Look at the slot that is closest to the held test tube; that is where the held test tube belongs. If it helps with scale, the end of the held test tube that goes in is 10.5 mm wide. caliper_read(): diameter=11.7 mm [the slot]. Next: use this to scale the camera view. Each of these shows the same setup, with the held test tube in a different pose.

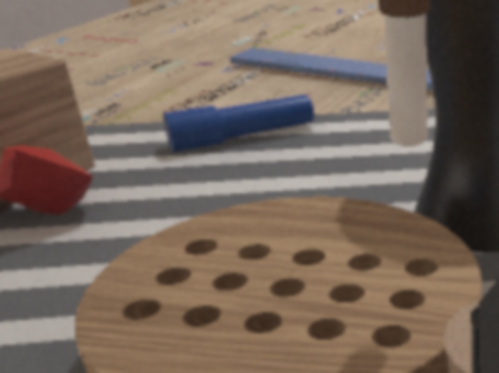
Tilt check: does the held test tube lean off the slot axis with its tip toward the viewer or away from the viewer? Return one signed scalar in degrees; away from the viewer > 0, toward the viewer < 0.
6

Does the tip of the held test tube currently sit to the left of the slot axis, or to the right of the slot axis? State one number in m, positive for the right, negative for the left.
0.003

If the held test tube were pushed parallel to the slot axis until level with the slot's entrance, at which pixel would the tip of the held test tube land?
(415, 297)

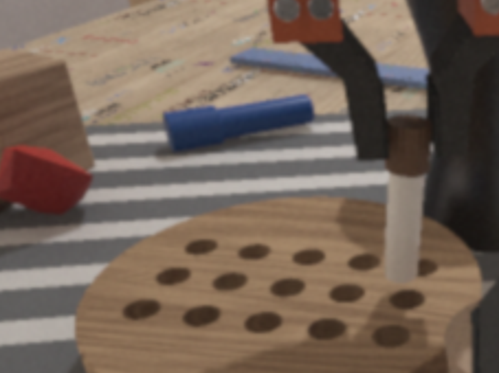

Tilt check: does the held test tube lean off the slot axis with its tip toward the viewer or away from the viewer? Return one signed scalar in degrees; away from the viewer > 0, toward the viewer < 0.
-2

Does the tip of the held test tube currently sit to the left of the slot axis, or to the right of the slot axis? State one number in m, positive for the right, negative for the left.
-0.002

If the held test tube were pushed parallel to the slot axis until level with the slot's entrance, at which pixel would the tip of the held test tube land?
(401, 293)
